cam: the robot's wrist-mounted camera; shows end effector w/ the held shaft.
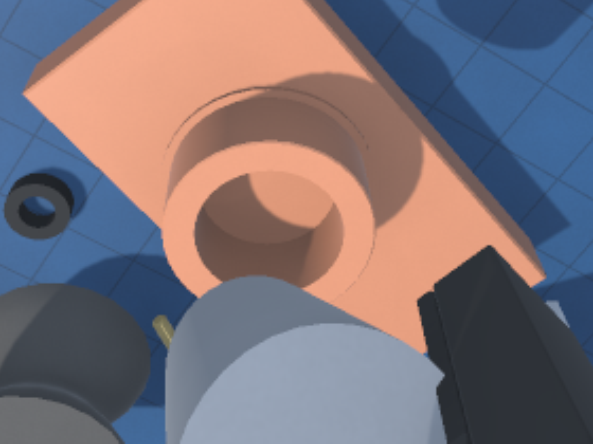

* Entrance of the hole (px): (269,234)
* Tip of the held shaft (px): (255,371)
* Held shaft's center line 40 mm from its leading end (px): (289,429)
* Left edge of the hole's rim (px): (194,236)
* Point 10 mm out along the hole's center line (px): (269,267)
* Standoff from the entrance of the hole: 47.3 mm
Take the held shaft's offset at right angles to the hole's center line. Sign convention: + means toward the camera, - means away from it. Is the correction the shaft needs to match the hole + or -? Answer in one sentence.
The correction is -.
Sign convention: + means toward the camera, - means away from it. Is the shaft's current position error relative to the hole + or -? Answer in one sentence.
The error is +.
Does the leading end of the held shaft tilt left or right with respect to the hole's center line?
Left
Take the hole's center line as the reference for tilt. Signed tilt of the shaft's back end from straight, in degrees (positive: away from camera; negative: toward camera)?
-37°
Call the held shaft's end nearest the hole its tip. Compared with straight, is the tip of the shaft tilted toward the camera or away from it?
The tip is tilted 37° away from the camera.
